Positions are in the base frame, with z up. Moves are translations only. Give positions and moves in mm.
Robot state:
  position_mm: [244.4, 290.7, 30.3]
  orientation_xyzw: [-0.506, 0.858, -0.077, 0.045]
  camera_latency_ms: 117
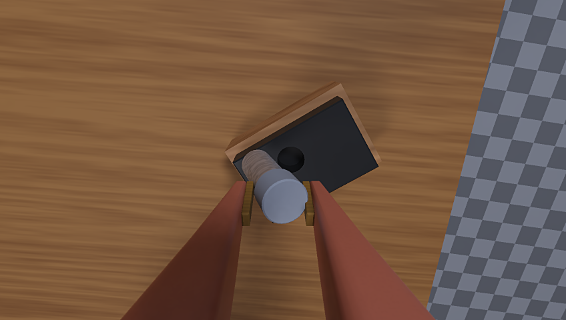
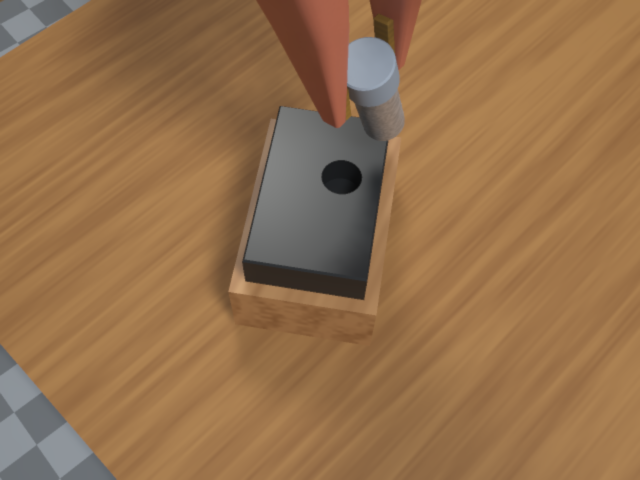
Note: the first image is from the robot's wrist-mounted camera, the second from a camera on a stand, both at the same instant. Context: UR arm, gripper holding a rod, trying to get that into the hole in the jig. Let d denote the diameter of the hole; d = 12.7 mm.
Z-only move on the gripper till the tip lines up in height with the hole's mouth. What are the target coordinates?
[244.4, 290.7, 15.8]
